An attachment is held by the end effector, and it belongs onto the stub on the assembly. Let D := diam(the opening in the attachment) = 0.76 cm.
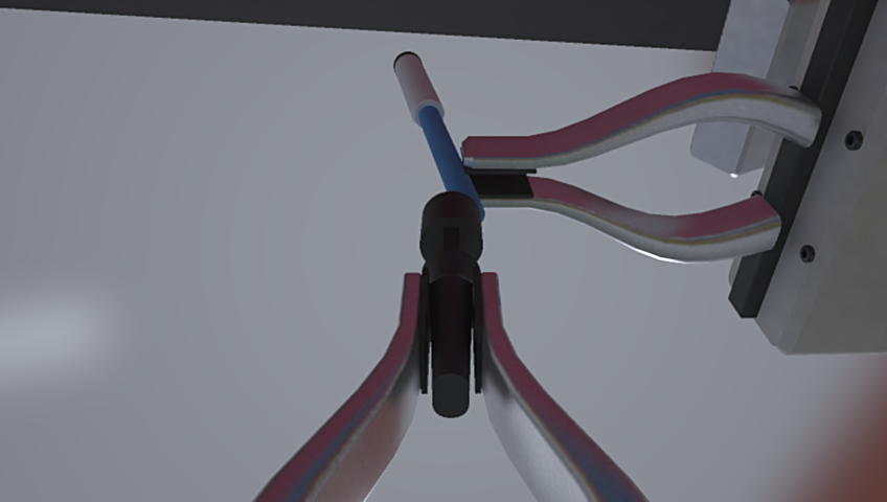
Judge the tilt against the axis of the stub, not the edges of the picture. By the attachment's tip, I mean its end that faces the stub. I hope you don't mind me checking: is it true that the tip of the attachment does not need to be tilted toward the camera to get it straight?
No
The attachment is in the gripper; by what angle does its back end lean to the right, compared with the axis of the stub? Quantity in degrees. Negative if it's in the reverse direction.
-9
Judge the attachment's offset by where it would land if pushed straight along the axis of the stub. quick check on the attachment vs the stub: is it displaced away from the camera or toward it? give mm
toward the camera, 2.8 mm
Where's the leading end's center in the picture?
(451, 217)
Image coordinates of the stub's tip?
(471, 215)
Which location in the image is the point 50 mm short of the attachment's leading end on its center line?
(450, 348)
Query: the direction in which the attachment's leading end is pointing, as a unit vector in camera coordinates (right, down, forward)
[0.01, -0.50, 0.87]
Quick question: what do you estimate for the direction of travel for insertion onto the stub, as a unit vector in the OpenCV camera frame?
[-0.18, -0.55, 0.81]
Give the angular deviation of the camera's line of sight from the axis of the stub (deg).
34°
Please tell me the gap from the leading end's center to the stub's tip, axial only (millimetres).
1.7 mm
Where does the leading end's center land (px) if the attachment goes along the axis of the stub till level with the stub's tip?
(450, 213)
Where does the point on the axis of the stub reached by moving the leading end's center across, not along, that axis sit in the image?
(472, 219)
